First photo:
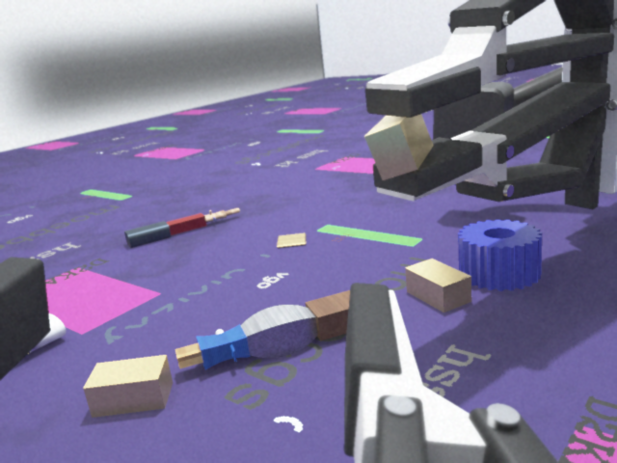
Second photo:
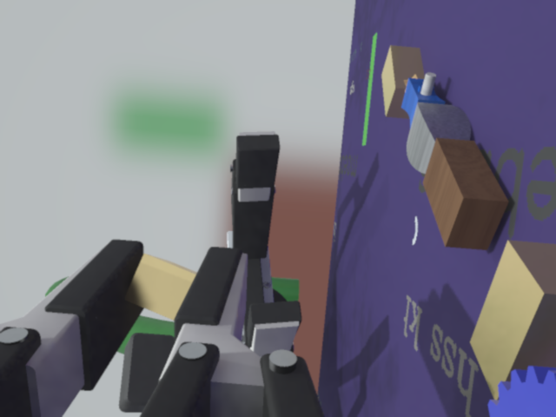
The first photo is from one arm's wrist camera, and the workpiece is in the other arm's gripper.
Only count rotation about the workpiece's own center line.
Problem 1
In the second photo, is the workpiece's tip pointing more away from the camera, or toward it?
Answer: Away
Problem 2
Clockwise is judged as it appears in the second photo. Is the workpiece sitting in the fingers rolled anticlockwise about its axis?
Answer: No
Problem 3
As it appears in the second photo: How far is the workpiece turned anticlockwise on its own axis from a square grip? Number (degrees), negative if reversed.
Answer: -17
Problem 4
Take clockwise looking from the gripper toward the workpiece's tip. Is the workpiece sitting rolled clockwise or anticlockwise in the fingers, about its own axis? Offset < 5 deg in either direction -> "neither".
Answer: Clockwise
